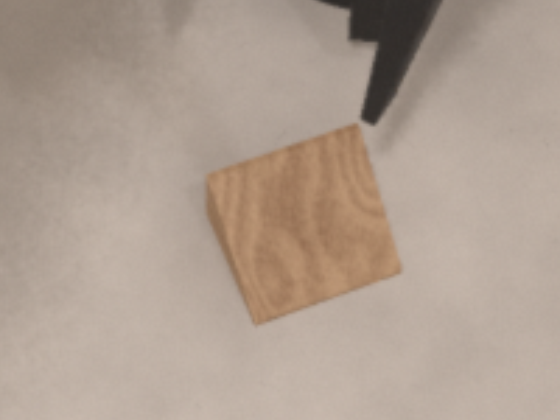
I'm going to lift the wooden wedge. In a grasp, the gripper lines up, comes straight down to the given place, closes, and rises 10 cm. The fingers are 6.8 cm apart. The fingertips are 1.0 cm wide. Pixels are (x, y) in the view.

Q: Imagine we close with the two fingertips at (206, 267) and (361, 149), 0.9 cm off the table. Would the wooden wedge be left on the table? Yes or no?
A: No
